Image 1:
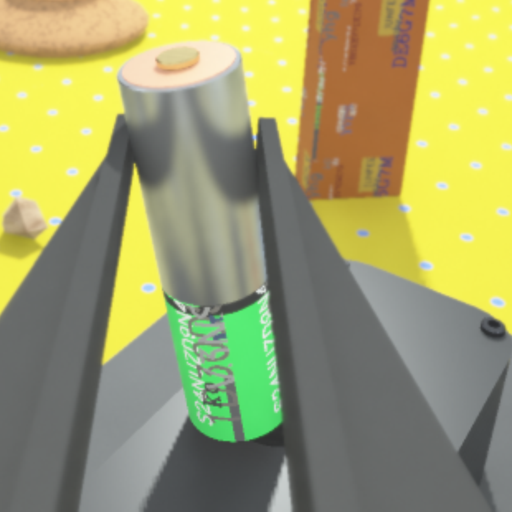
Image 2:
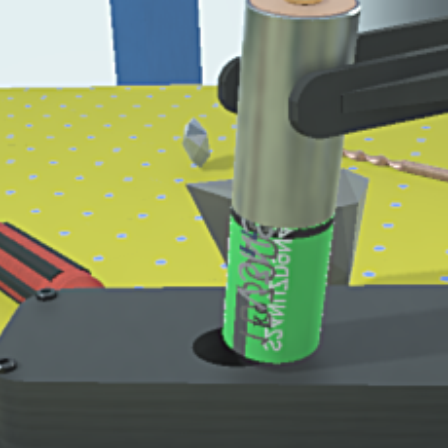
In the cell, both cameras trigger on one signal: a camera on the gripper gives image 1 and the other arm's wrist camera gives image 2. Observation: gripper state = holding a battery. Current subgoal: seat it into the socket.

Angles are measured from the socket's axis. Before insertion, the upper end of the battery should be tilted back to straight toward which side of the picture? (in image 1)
Right
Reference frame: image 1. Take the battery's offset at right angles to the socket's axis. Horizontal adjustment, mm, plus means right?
6.3 mm
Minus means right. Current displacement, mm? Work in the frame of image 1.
6.3 mm
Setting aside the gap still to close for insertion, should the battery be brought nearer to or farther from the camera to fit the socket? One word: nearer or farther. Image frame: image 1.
farther
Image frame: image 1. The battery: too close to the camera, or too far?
Too close
